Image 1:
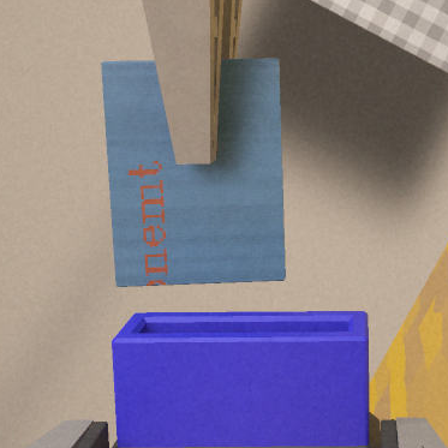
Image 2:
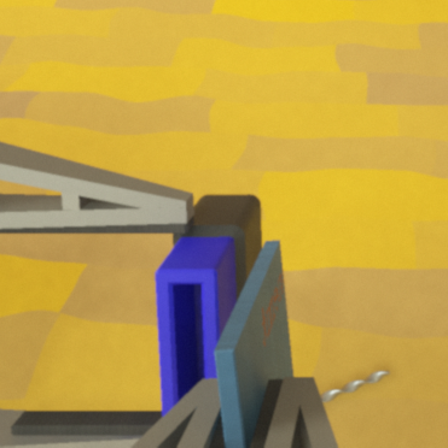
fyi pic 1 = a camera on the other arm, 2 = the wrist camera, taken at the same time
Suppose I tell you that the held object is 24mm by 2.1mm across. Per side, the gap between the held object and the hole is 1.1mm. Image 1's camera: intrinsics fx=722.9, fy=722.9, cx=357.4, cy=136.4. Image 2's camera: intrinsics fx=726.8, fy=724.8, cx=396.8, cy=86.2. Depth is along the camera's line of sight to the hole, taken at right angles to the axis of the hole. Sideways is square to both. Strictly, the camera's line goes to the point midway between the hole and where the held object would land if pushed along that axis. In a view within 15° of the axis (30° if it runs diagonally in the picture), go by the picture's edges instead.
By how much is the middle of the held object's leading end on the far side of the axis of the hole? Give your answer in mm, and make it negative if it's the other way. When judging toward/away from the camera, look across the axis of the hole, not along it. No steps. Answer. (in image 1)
15.3
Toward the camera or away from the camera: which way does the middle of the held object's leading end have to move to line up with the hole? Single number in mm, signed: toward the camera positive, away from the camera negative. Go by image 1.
15.3
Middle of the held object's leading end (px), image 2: (280, 317)
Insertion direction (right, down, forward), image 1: [0.01, 0.99, 0.13]
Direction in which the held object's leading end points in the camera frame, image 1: [0.01, 0.99, 0.15]
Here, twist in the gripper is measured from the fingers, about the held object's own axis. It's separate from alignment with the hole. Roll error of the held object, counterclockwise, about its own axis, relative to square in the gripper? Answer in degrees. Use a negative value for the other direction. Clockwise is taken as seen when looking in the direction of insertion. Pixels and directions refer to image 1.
4.3
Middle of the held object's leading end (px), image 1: (202, 281)
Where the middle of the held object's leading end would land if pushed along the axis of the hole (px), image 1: (202, 287)
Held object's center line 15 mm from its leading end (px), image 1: (197, 180)
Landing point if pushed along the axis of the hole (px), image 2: (281, 314)
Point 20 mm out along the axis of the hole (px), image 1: (240, 167)
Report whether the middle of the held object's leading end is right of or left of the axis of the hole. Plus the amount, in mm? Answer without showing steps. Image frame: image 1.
Left, 5.5 mm
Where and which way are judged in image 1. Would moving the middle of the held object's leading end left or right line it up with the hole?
Right
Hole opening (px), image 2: (189, 368)
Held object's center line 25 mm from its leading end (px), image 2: (248, 417)
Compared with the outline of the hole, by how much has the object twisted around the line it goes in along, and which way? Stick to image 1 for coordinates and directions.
Anticlockwise, 4.3°.
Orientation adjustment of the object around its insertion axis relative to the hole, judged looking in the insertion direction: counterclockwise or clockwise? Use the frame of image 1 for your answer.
clockwise
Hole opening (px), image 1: (245, 324)
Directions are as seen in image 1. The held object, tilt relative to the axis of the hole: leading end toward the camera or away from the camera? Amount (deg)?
Away, 1.1°
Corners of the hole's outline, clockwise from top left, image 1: (146, 318), (349, 316), (348, 329), (136, 331)
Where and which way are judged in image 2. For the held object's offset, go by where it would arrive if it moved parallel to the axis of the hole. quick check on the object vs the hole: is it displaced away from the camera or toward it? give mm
toward the camera, 12.8 mm
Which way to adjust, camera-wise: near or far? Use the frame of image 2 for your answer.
Far.
